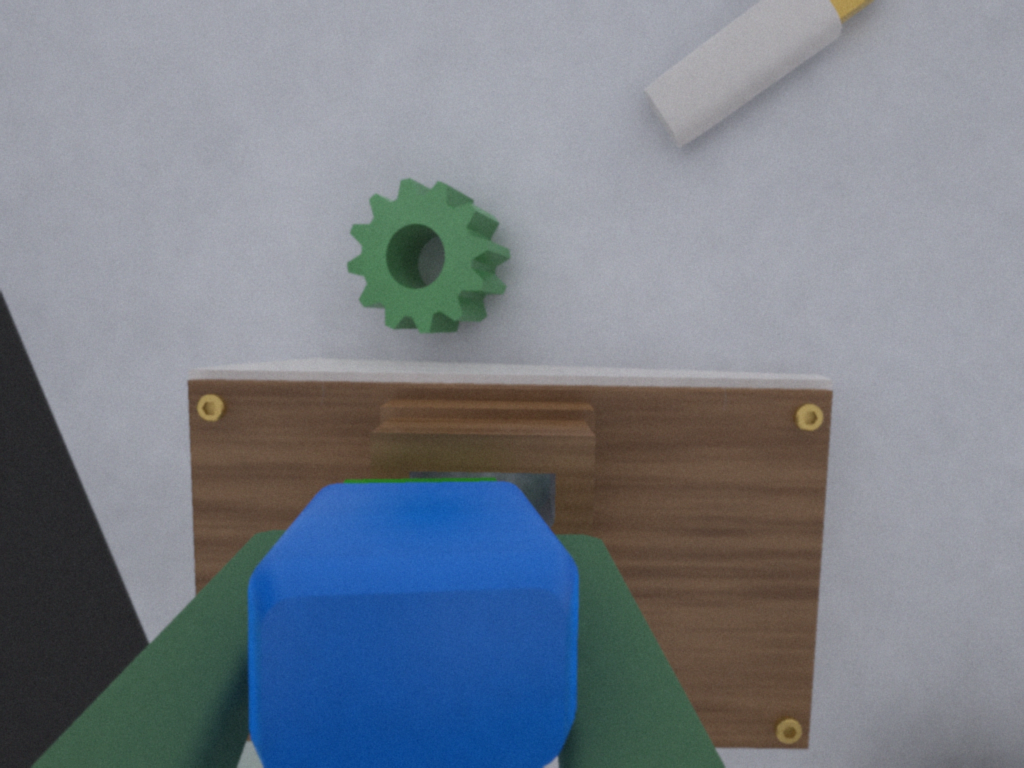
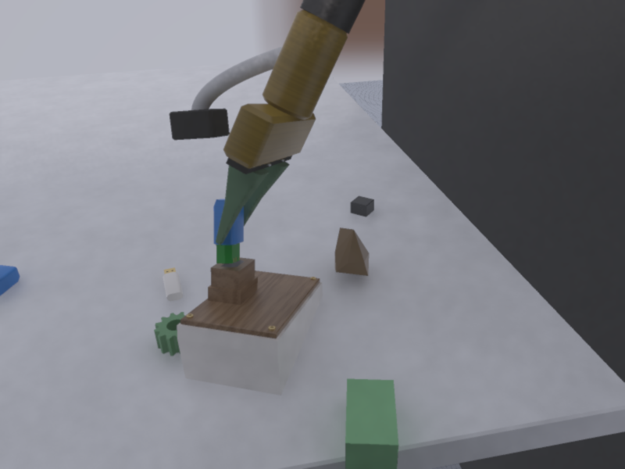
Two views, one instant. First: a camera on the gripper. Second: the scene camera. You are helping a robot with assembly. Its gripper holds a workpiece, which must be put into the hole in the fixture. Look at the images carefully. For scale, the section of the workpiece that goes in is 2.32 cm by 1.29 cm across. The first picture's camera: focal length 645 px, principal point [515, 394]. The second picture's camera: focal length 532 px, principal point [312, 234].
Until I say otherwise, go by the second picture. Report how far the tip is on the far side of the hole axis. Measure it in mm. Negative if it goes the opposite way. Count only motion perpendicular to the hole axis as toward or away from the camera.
-8.6
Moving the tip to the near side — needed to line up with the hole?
No
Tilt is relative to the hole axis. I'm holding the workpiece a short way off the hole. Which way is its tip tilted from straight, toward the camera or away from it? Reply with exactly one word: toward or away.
toward
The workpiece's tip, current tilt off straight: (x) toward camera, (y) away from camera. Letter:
x
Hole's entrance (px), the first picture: [482, 512]
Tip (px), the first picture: [421, 518]
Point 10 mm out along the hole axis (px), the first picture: [478, 532]
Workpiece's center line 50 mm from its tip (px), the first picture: [418, 665]
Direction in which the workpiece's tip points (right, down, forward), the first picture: [-0.14, -0.05, 0.99]
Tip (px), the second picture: [229, 261]
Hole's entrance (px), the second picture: [233, 263]
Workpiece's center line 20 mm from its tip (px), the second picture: [228, 238]
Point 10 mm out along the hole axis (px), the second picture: [233, 252]
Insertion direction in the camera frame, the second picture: [-0.04, 0.97, 0.25]
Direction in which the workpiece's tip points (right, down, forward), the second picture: [-0.01, 0.99, 0.10]
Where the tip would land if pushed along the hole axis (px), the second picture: [229, 266]
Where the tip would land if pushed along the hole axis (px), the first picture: [424, 511]
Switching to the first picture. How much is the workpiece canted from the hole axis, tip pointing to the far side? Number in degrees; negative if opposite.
6
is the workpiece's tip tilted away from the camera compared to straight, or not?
yes
